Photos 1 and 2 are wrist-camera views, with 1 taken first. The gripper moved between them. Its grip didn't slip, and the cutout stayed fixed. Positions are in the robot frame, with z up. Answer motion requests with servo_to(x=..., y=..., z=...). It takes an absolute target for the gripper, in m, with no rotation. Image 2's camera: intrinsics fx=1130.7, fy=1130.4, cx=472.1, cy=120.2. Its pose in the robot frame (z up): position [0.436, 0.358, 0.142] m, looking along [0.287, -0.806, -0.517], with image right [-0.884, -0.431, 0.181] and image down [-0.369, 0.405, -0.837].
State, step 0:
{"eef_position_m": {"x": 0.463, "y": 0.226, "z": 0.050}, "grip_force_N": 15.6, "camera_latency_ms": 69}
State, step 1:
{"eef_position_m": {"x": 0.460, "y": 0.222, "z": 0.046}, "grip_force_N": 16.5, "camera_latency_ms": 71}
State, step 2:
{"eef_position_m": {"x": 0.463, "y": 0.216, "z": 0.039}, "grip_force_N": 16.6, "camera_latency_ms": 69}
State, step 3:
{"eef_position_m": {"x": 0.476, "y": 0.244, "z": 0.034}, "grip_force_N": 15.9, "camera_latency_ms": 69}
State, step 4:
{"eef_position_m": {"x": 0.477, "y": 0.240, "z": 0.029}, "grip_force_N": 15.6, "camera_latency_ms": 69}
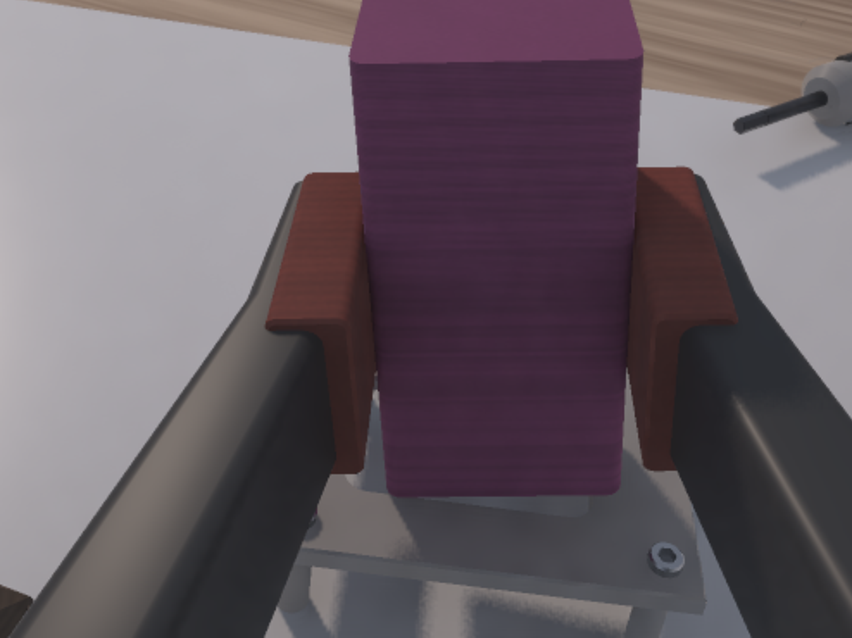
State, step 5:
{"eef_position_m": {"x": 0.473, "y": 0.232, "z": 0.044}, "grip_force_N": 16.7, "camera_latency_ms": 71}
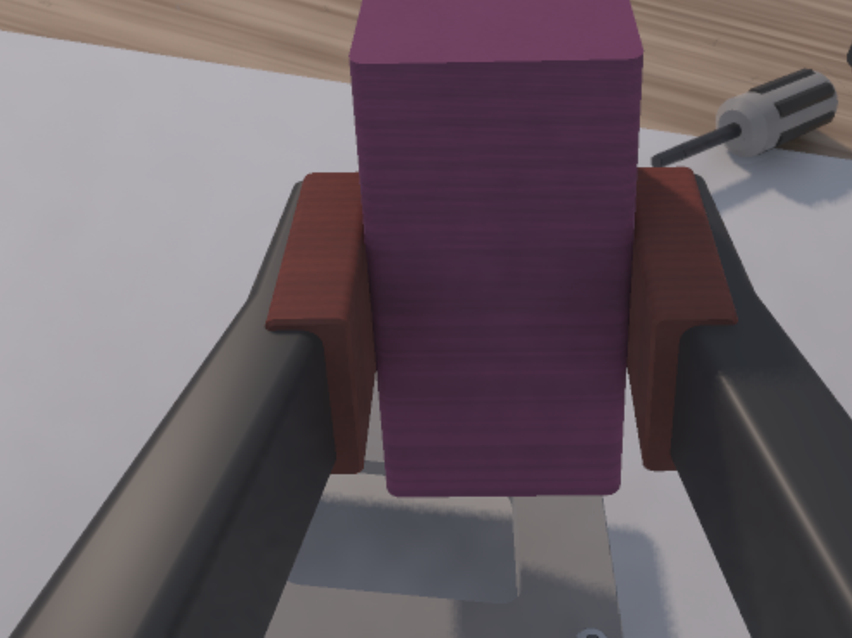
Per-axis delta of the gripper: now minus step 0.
{"x": 0.010, "y": 0.006, "z": -0.006}
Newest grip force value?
16.7 N
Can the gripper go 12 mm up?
servo_to(x=0.473, y=0.232, z=0.056)
